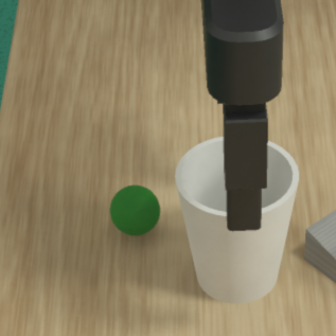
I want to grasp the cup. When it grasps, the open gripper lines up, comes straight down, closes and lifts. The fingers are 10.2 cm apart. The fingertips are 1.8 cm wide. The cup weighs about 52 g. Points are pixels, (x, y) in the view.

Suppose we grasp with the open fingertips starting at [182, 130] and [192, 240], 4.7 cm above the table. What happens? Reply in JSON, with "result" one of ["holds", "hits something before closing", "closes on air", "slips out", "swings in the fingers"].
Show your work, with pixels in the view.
Way in: a finger hits the cup at [184, 197].
Answer: {"result": "hits something before closing"}
